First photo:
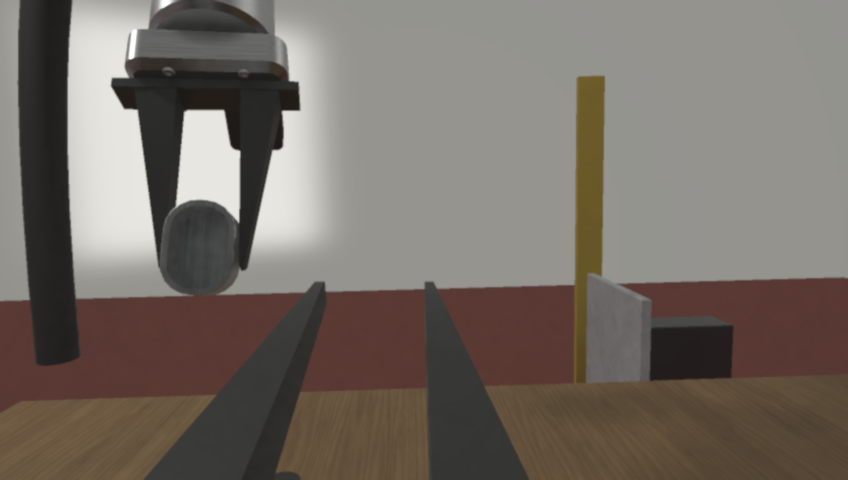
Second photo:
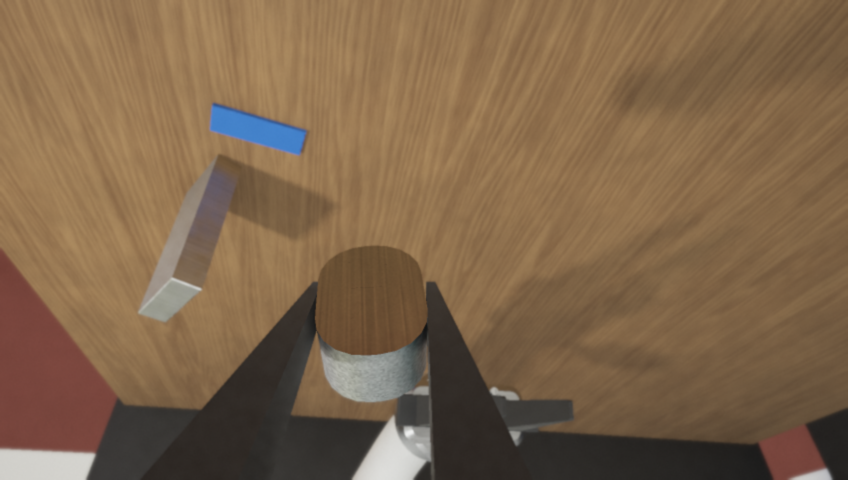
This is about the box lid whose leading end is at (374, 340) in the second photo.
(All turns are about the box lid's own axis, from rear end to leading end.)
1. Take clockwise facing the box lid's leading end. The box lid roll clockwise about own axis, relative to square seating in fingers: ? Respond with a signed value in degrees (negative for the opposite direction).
6

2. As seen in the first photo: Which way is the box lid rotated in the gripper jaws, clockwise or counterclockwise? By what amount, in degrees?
clockwise, 6 deg

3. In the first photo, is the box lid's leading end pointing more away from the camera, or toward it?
toward

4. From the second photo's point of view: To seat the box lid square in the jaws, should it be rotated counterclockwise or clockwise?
clockwise
